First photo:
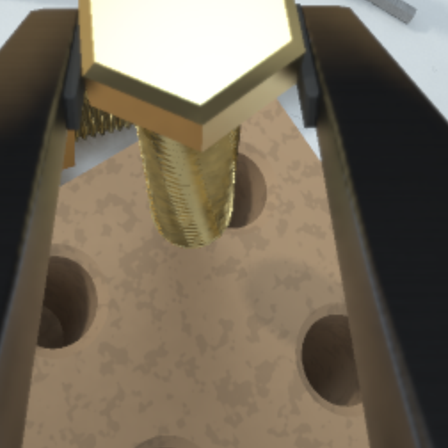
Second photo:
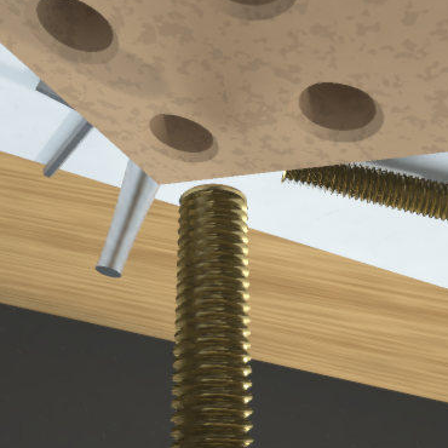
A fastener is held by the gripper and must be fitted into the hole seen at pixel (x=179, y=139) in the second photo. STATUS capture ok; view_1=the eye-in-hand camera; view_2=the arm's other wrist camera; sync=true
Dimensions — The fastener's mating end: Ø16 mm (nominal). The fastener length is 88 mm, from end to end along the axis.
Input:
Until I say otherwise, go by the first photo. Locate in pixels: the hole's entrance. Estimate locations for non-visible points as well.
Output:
(231, 185)
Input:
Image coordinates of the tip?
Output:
(190, 208)
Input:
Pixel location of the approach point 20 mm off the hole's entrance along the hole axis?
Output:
(259, 157)
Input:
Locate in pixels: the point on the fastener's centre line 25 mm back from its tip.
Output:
(189, 168)
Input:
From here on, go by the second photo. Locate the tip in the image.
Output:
(213, 199)
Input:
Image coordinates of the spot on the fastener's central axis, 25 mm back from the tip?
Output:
(212, 304)
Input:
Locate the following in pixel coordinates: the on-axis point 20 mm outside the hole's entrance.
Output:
(156, 205)
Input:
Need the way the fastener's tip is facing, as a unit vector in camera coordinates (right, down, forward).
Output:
[-0.02, -0.86, 0.51]
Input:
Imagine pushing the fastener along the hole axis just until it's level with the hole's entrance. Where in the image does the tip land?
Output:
(234, 127)
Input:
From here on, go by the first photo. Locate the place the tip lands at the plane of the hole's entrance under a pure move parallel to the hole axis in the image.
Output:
(166, 234)
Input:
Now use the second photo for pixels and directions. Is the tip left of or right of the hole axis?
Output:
Right
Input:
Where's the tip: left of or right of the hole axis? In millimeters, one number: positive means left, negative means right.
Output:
-12.5
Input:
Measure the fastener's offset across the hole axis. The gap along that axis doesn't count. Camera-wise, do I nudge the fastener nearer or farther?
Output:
farther
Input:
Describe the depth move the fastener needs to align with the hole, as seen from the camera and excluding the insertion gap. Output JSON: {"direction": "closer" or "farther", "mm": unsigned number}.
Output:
{"direction": "farther", "mm": 13.7}
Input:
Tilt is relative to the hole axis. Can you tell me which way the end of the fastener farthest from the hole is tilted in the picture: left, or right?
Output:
Right
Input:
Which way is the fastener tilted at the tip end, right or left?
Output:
Left
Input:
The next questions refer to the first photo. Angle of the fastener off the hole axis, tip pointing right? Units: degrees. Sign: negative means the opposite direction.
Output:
14
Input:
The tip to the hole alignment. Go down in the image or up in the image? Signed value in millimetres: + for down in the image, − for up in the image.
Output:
-11.3
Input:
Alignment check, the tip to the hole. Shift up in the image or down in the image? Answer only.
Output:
Up
